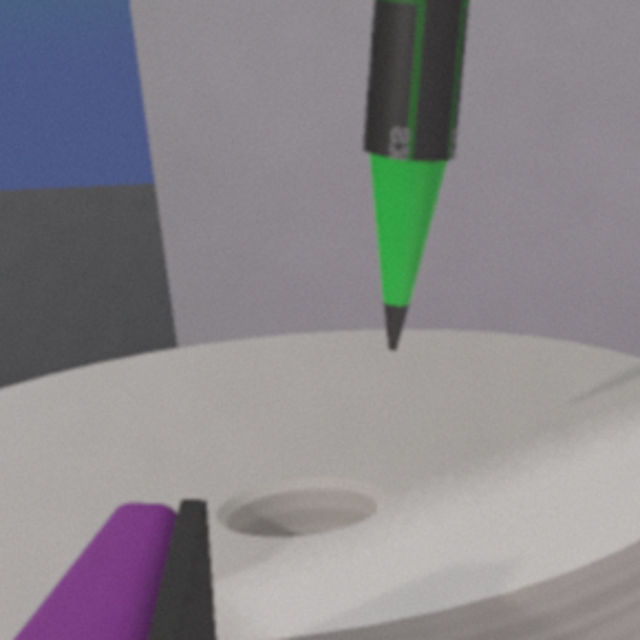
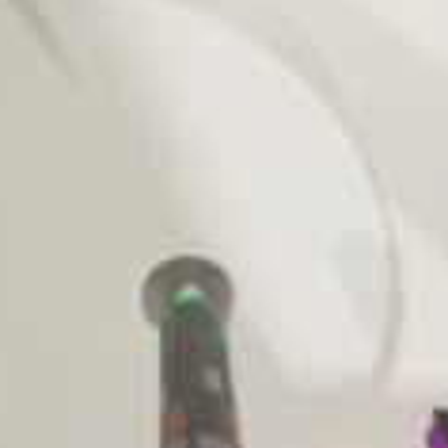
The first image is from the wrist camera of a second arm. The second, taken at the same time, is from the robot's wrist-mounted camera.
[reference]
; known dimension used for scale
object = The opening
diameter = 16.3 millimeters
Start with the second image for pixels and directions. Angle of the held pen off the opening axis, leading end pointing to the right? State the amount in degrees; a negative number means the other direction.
-2
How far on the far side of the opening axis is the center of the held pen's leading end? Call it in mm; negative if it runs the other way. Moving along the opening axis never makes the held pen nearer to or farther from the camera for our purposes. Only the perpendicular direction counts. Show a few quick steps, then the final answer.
The second image: leading end at [189, 283], opening at [186, 300]
The first image: leading end at [392, 349], opening at [301, 506]
Let g be the gap along the axis, d the offset away from the second image's camera, and s the offset to the right in the second image
s ≈ 0.4 mm
In the second image it looks -2.7 mm out along the axis: 0.49 g + 0.87 d = -2.7
In the first image it looks 15.2 mm out along the axis: 0.94 g - 0.07 d - 0.33 s = 15.2
Solving: g = 15.4 mm, d = -11.8 mm
Answer: -11.8
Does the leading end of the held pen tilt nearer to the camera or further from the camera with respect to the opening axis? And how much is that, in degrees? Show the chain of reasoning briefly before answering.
If it were straight, the held pen would be seen about 28° from end-on
It's seen about 18° from end-on
Its back end leans 28 - 18 = 10° nearer to the camera, so its leading end points further from the camera
Answer: Further, 10°
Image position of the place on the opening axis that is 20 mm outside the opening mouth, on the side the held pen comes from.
[184, 363]
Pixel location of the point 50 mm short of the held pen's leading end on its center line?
[198, 415]
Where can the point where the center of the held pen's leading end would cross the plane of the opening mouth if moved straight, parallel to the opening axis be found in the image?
[190, 239]
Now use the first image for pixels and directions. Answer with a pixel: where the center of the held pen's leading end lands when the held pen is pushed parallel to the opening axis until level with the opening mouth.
[405, 487]
